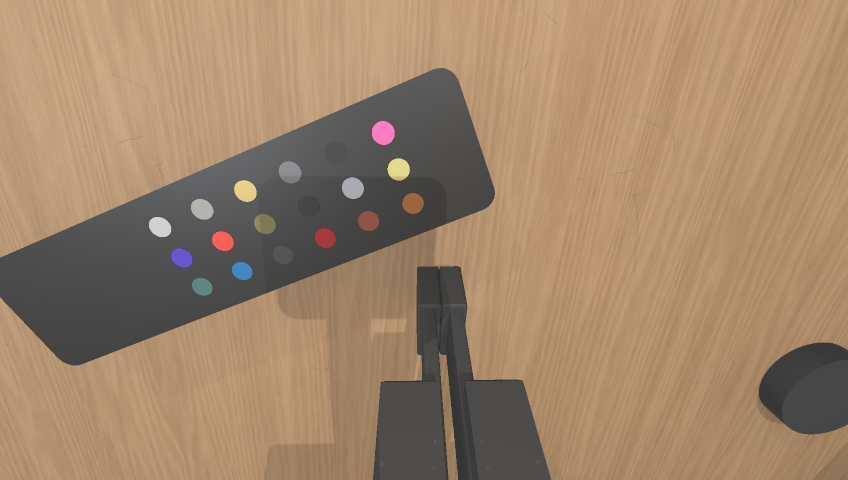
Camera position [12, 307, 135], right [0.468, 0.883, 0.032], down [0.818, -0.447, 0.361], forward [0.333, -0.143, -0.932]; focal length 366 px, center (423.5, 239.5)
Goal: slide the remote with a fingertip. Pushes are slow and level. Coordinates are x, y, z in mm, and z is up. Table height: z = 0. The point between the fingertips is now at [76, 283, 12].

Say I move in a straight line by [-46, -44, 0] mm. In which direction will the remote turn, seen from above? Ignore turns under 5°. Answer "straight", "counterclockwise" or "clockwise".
counterclockwise

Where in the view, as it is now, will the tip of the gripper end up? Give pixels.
[269, 243]
